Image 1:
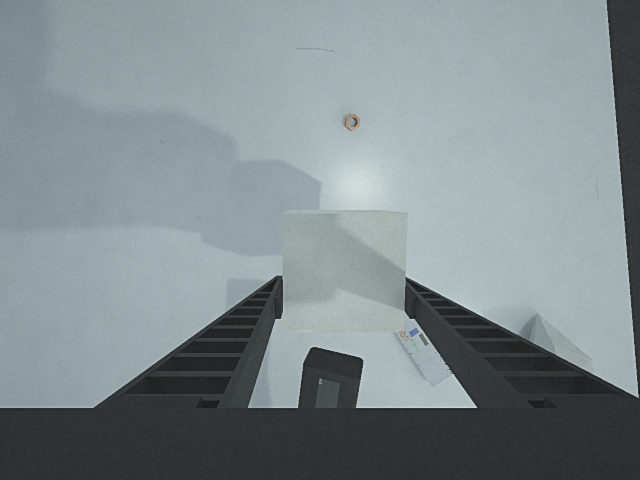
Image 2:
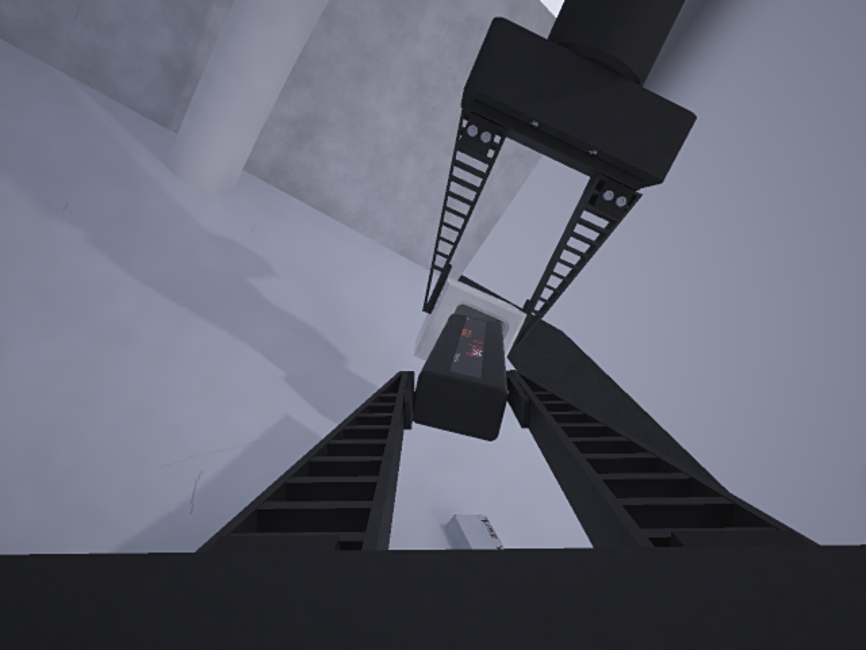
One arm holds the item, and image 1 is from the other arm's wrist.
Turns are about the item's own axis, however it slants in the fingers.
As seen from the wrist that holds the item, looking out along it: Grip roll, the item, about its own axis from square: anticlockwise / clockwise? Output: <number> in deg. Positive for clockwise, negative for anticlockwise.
11
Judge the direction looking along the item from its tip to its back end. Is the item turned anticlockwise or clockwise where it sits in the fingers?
anticlockwise
